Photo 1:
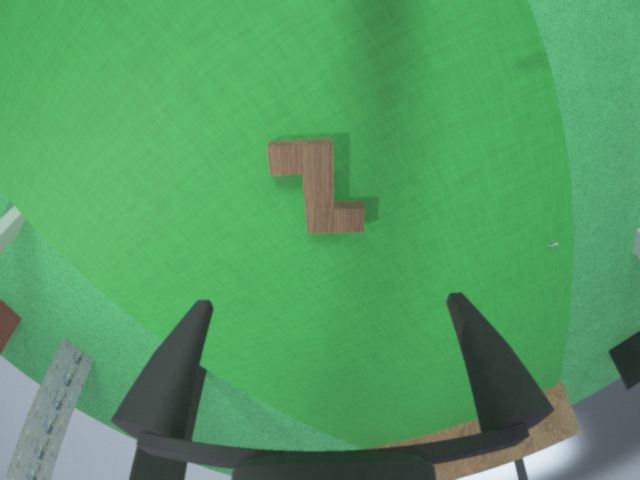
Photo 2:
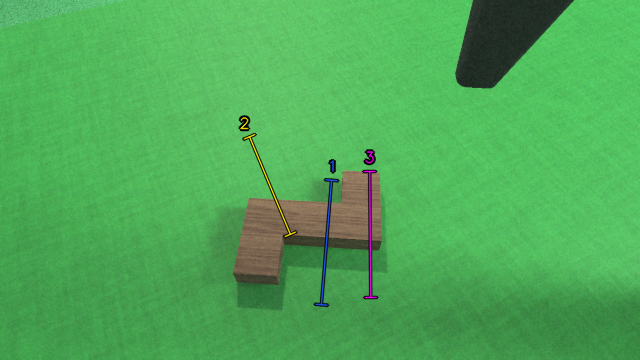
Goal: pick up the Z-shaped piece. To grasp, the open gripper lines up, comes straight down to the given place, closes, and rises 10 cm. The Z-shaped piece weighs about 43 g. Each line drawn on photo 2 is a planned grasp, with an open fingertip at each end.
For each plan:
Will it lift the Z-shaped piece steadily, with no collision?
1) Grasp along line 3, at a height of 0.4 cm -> Yes.
